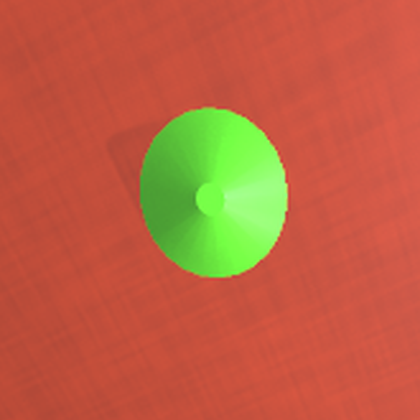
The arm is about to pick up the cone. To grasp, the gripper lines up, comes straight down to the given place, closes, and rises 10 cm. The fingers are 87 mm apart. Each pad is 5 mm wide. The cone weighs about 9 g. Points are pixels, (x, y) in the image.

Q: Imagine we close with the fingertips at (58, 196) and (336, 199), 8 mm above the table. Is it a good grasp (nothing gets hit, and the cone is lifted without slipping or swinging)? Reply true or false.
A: false
